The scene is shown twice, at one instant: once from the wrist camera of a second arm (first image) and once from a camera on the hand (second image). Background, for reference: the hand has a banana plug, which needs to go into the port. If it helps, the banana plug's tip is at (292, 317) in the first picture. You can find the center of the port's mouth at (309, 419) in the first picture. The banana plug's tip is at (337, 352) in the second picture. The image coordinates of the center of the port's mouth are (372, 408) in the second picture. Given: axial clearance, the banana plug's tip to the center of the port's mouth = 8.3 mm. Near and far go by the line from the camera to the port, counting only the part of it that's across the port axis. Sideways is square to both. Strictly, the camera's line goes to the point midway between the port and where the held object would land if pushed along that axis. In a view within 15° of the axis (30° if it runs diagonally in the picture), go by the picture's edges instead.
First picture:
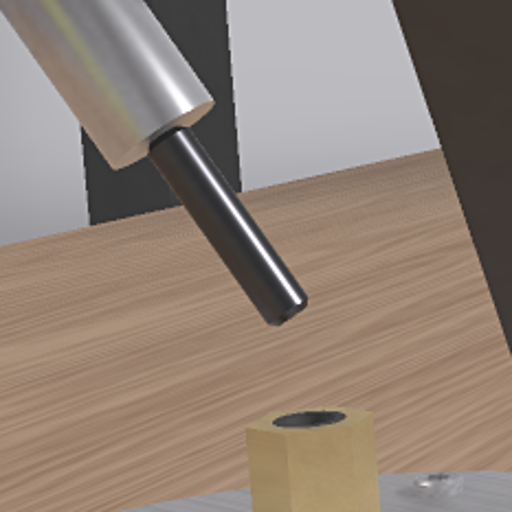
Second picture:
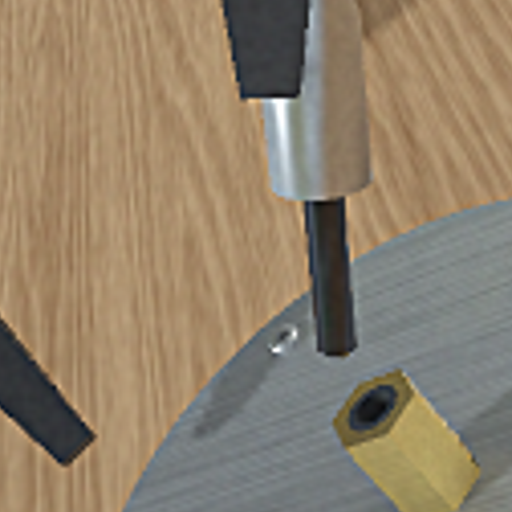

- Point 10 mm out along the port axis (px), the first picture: (299, 298)
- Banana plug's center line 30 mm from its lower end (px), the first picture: (77, 13)
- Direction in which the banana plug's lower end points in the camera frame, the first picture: [0.57, 0.82, 0.04]
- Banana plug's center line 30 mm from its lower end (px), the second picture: (310, 58)
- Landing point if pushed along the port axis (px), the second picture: (384, 406)
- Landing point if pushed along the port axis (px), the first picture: (300, 416)
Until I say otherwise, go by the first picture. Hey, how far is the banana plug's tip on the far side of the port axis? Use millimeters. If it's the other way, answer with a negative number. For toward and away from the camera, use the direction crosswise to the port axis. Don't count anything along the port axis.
1.4
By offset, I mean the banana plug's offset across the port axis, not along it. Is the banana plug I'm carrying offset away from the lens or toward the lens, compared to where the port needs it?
It's offset away from the lens.
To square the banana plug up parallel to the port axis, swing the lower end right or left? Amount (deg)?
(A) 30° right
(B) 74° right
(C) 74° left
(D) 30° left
D
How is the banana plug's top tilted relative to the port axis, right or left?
Left
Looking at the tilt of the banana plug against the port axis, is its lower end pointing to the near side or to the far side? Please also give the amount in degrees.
Near side, 10°
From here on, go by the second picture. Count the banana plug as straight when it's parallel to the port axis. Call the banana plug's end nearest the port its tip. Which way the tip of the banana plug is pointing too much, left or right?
It points too much to the left.
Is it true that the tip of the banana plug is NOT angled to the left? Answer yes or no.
no
